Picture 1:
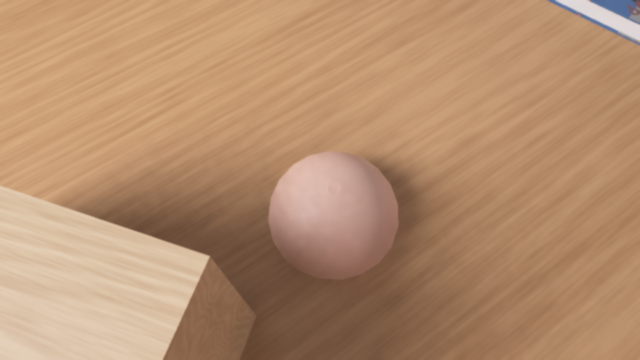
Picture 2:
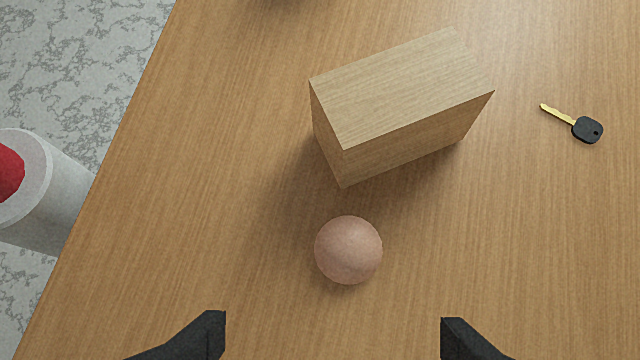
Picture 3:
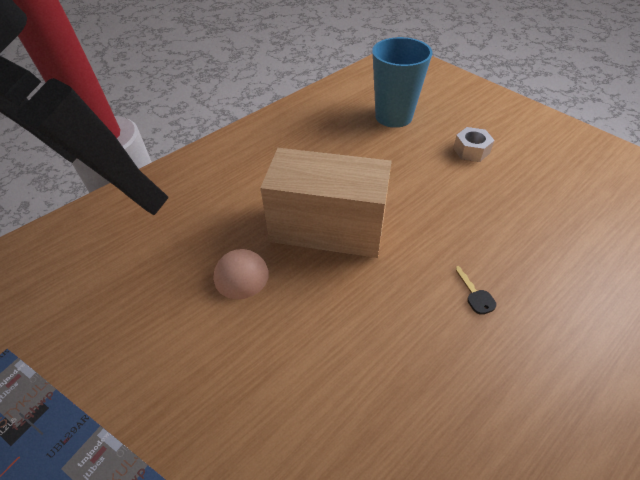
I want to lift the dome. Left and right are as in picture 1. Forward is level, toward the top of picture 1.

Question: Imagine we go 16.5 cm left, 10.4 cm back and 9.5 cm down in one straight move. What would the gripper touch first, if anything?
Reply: The block
